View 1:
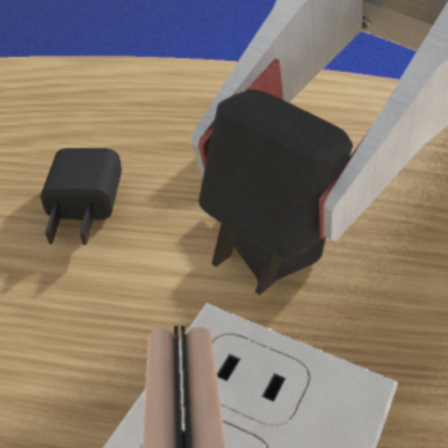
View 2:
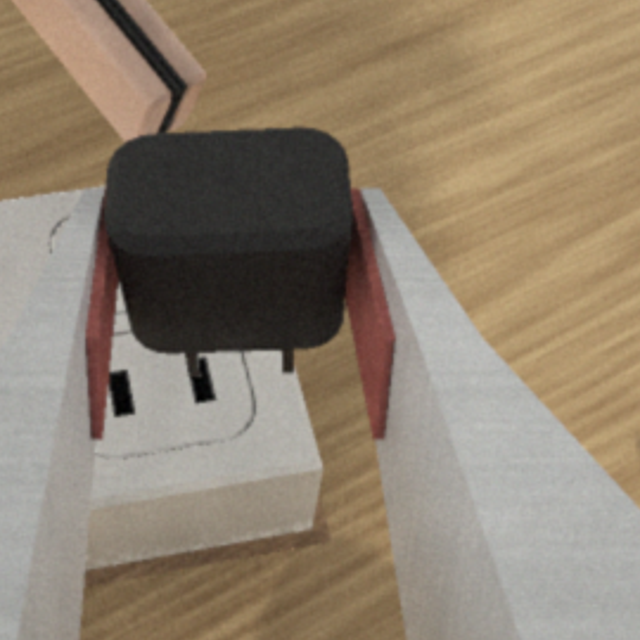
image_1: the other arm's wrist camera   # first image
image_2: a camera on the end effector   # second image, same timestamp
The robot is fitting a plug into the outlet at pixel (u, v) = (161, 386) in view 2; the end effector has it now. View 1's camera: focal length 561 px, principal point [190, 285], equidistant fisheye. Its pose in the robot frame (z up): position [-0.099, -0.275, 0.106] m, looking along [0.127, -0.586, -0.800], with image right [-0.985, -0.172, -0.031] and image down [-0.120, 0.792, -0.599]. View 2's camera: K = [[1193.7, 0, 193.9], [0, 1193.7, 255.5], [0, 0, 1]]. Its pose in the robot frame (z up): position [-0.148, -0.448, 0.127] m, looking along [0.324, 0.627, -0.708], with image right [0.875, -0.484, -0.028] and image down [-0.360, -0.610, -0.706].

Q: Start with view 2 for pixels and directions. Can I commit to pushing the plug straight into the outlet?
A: No. Swing the plug's tail end 4° right and 5° farther from the camera, pivoting on its tip. Roll it 11° counterclockwise, as seen from its tail end. Move the plug 11.6 mm left and 8.2 mm farther from the camera. Then push it straight in.
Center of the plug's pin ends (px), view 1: [242, 274]
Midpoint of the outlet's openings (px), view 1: [250, 377]
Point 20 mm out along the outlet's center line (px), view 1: [261, 325]
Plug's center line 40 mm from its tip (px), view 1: [285, 125]
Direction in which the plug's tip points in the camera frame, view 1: [-0.15, 0.71, 0.69]
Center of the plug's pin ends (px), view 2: [240, 355]
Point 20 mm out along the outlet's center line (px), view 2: [157, 315]
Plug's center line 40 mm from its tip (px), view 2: [227, 191]
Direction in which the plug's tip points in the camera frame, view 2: [0.07, 0.52, 0.85]
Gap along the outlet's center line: 22.5 mm
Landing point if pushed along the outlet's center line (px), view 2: [235, 433]
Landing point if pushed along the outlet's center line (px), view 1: [233, 334]
